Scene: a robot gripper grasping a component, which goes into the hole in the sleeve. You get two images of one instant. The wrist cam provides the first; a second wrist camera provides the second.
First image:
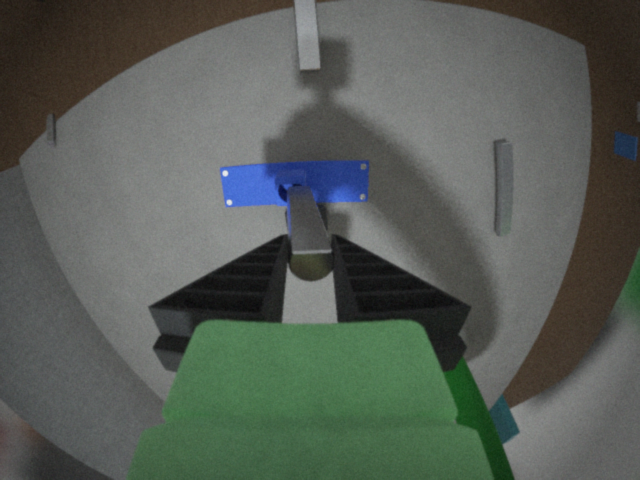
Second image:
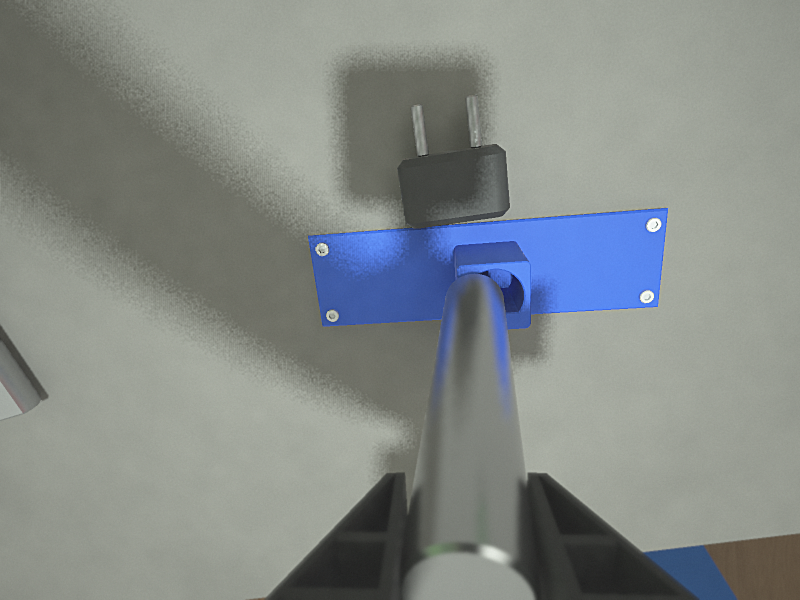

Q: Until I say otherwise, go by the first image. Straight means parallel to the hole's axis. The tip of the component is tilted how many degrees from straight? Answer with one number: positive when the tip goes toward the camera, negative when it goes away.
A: -1.9°
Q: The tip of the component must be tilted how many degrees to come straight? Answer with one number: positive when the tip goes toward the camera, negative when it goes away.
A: +1.9°
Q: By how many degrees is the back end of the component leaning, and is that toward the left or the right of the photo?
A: 4.7°, toward the right.
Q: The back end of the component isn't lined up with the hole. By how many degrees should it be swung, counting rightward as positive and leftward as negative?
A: -4.7°
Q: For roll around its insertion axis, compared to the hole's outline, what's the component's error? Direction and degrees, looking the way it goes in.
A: Clockwise 2.1°
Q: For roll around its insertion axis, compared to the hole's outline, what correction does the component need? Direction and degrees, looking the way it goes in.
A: Counterclockwise 2.1°
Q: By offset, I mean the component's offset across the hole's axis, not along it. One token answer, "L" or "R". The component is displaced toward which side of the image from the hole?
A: R
